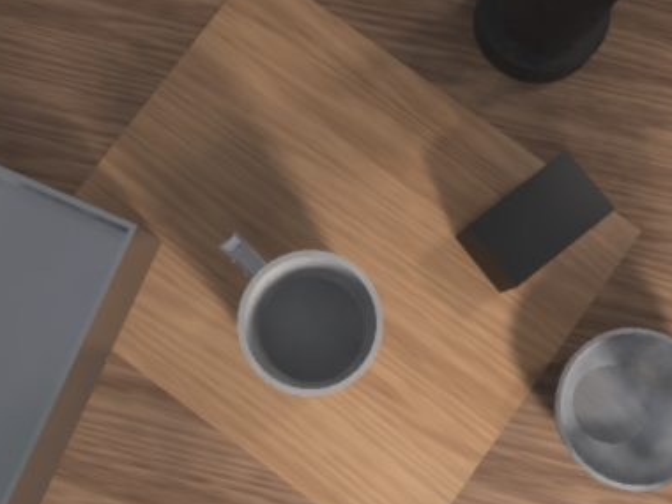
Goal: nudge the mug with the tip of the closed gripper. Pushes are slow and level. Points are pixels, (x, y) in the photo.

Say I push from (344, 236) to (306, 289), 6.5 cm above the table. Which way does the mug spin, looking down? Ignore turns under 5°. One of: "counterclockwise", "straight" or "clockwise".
counterclockwise
